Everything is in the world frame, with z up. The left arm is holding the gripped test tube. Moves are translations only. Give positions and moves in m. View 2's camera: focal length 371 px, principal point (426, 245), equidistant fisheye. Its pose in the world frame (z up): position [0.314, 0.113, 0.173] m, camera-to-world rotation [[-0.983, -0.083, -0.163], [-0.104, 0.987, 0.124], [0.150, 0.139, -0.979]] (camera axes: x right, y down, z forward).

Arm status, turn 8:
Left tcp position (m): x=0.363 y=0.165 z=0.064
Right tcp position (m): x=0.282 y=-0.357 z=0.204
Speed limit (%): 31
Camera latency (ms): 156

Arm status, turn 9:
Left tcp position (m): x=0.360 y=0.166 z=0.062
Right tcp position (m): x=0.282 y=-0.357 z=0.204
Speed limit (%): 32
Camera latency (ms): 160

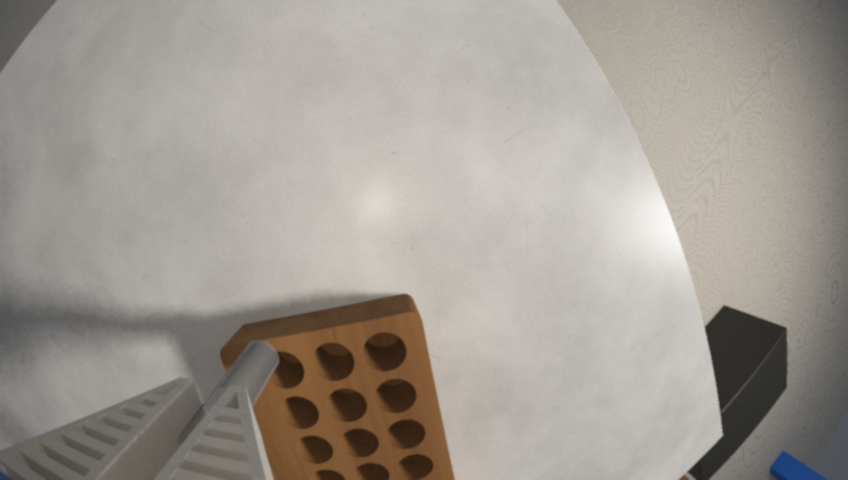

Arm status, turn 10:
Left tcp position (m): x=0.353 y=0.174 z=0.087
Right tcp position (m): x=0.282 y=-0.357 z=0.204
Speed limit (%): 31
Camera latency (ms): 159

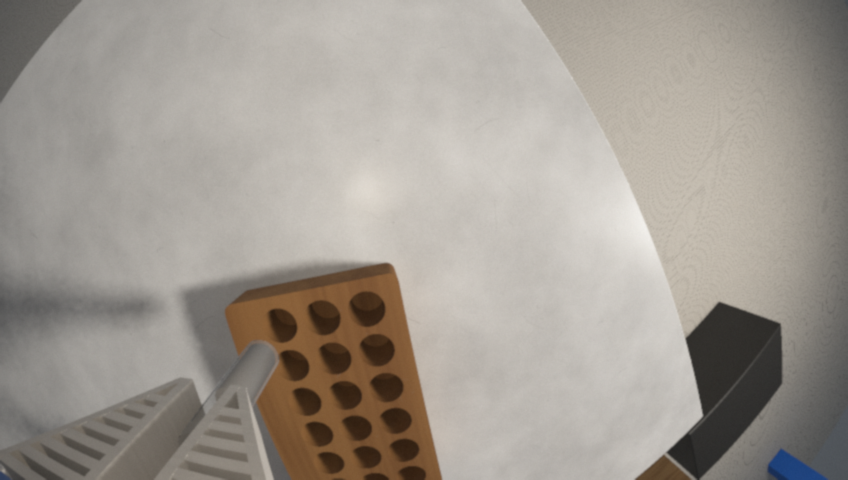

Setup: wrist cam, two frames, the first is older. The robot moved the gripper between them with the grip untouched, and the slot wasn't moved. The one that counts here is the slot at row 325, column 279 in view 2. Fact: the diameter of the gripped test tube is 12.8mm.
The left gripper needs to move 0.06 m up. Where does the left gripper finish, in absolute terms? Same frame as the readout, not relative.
x=0.353 y=0.174 z=0.147

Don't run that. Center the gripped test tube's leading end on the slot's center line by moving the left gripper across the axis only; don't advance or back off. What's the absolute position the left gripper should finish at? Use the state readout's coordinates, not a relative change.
x=0.353 y=0.173 z=0.087

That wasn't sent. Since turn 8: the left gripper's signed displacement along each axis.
x=-0.010 y=0.009 z=0.023

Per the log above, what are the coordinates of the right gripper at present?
x=0.282 y=-0.357 z=0.204
